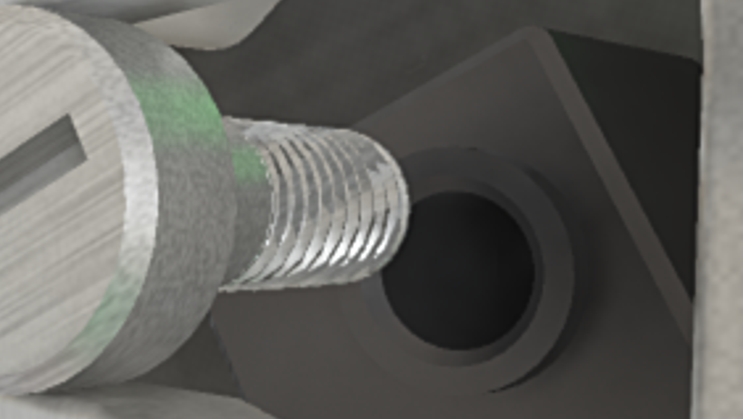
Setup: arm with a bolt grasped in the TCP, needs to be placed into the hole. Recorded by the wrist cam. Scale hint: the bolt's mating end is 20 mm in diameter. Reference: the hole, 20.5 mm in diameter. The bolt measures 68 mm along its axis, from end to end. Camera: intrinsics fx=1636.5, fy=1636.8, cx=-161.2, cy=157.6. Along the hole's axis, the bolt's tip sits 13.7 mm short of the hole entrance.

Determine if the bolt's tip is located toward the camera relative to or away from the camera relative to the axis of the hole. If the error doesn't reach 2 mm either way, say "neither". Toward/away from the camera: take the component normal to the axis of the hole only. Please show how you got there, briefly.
Tip at (339, 206), hole at (447, 270)
Gap along the axis ≈ 13.7 mm
Pushed straight in, it lands at (392, 207)
Its miss has a component of 54.1 px away from the camera
Scale that way ≈ 7.33 px/mm
Offset = 54.1 / 7.33 = 7.4 mm
Answer: Away

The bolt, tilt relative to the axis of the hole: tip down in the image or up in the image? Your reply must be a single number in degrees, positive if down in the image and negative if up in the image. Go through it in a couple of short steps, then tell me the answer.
Tip at (339, 206)
50 mm back along its center line: (95, 201)
If it were straight, that would be at (95, 201)
The difference has a component of 0.0 px down in the image
At about 9.6 px/mm, that's 0.0 / 9.6 = 0.0 mm
Its tail end leans asin(0.0 / 50) = 0° that way
Answer: 0

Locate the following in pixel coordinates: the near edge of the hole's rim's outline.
(527, 271)

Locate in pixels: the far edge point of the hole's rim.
(373, 270)

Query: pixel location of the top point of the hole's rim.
(445, 190)

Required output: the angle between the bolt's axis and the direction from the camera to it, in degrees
29°

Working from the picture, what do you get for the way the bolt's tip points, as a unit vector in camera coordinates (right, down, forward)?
[0.72, 0.03, 0.69]

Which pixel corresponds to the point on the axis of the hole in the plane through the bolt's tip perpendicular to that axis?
(395, 272)

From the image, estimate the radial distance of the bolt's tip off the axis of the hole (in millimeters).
11.0 mm
